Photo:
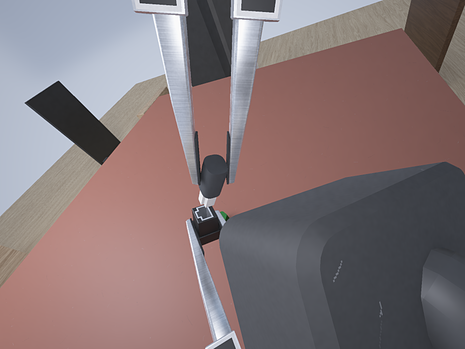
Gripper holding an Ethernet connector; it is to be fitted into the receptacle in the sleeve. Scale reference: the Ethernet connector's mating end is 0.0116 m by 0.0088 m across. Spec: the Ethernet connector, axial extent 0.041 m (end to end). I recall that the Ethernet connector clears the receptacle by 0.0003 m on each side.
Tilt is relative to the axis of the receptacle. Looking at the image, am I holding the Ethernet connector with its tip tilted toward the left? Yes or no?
Yes
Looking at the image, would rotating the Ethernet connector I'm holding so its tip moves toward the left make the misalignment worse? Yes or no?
Yes
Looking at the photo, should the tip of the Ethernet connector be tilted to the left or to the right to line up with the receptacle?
To the right.
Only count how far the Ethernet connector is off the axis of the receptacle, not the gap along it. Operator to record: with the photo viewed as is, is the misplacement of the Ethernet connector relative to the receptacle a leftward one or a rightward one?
Rightward
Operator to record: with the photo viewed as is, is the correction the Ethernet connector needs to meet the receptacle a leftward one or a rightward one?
Leftward
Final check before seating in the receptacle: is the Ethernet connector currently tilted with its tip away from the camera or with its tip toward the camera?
It is tilted with its tip 16° away from the camera.
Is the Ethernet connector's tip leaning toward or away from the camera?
It's leaning away from the camera.
